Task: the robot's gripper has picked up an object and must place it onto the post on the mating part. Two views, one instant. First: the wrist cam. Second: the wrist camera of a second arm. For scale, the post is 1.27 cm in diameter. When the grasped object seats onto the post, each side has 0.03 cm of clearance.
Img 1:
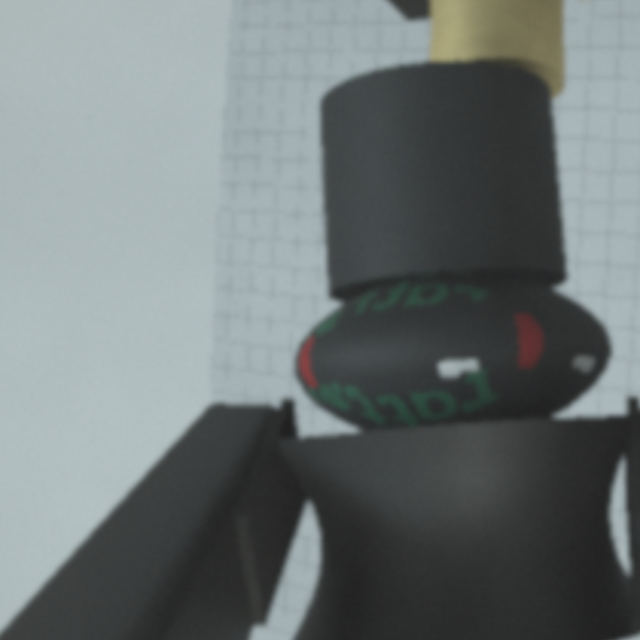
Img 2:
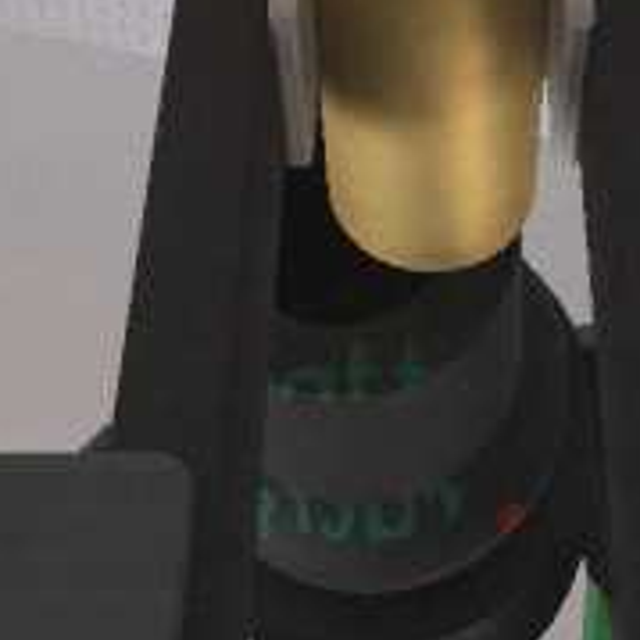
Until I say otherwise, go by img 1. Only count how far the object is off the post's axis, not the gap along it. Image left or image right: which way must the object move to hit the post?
Image right

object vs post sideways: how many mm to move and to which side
5.8 mm, right

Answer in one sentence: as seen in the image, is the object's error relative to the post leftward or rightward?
Its error is leftward.

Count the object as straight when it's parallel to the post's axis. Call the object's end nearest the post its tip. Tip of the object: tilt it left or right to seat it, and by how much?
Right by 5°

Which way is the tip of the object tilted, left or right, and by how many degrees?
Left, 5 degrees

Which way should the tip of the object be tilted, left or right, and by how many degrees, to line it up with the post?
Right, 5 degrees

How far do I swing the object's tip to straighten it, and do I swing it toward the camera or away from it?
5°, away from the camera

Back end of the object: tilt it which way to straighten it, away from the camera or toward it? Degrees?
Toward the camera, 5°
